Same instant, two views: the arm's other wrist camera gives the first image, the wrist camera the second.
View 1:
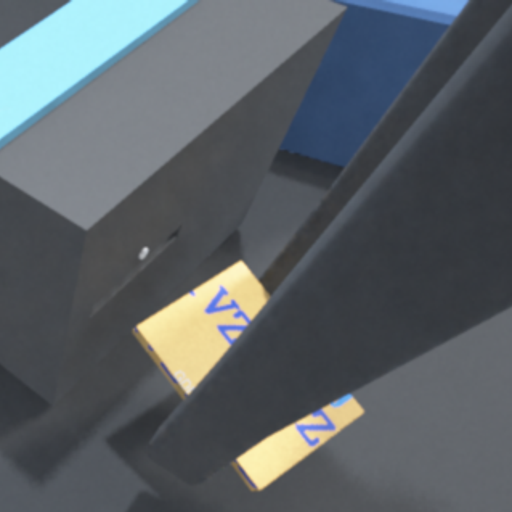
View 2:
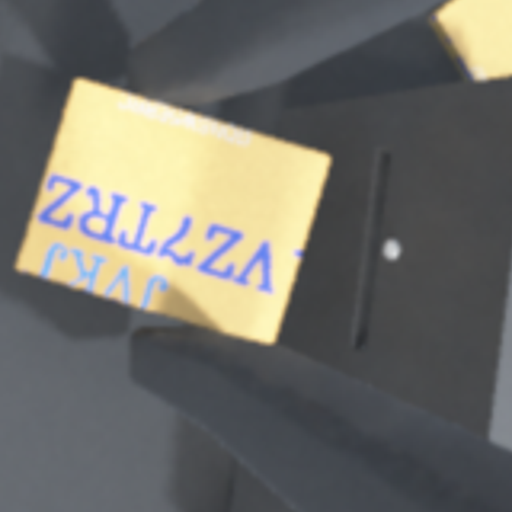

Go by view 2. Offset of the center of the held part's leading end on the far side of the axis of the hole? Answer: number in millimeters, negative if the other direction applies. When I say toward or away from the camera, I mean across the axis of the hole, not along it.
0.5
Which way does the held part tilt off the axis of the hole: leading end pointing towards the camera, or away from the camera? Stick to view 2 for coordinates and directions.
towards
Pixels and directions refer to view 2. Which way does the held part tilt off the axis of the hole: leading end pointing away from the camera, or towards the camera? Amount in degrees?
18 deg towards
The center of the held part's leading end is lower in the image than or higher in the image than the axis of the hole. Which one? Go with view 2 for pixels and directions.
lower
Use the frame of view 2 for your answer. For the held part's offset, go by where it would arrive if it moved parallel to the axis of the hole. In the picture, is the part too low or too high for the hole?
It's too low in the picture.
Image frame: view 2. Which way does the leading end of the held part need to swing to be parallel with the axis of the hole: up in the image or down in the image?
up
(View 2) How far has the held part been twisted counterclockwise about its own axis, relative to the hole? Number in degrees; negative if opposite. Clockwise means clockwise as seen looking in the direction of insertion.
1
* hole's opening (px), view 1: (137, 270)
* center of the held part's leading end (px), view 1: (187, 295)
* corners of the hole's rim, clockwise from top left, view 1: (94, 306), (180, 227), (176, 237), (92, 315)
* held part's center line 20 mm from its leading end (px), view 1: (261, 390)
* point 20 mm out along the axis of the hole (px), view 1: (238, 333)
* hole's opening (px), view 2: (370, 248)
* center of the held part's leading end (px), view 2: (298, 252)
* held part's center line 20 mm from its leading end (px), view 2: (140, 203)
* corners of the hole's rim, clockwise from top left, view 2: (377, 150), (389, 149), (364, 348), (352, 346)
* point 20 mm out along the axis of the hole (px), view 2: (223, 228)
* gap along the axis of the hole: 9.4 mm
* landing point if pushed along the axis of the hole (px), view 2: (366, 261)
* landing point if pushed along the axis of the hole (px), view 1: (142, 267)
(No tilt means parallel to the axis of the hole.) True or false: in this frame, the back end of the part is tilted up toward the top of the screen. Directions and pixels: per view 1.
False
